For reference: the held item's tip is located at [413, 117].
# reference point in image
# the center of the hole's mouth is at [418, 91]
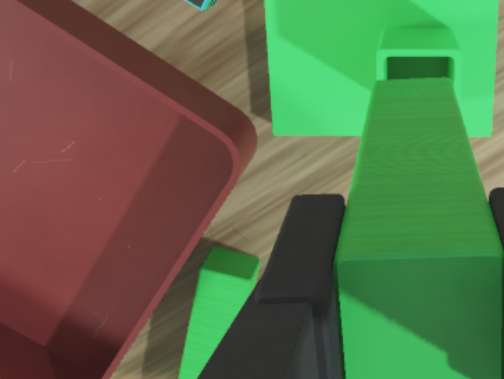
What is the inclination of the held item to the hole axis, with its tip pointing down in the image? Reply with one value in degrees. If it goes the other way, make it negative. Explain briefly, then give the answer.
Tip at [413, 117]
50 mm back along its center line: [415, 181]
If it were straight, that would be at [414, 183]
The difference has a component of 2.6 px up in the image
At about 4.98 px/mm, that's 2.6 / 4.98 = 0.5 mm
Its back end leans asin(0.5 / 50) = 1° that way, so its tip points down in the image
So: +1

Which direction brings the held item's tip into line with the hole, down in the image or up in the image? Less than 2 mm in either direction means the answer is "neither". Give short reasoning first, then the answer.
Tip at [413, 117], hole at [418, 91]
Gap along the axis ≈ 24.5 mm
Pushed straight in, it lands at [412, 95]
Its miss has a component of 3.7 px down in the image
Scale that way ≈ 3.44 px/mm
Offset = 3.7 / 3.44 = 1.1 mm
So: neither

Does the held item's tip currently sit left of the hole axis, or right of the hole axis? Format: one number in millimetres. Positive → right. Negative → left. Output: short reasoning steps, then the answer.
Tip at [413, 117], hole at [418, 91]
Gap along the axis ≈ 24.5 mm
Pushed straight in, it lands at [412, 95]
Its miss has a component of 5.8 px left
Scale that way ≈ 3.49 px/mm
Offset = 5.8 / 3.49 = 1.7 mm
So: -1.7

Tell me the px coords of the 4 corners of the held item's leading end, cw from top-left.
[374, 82], [449, 78], [450, 151], [378, 153]

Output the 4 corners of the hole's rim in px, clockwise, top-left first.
[383, 56], [455, 56], [452, 126], [383, 125]

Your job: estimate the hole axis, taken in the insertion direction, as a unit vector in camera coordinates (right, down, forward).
[0.03, -0.36, 0.93]

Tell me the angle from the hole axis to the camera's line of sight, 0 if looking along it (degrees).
13°

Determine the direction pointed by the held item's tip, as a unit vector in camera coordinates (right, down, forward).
[0.03, -0.35, 0.94]

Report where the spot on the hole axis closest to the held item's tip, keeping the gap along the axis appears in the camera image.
[419, 113]

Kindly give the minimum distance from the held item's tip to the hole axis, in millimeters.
2.0 mm
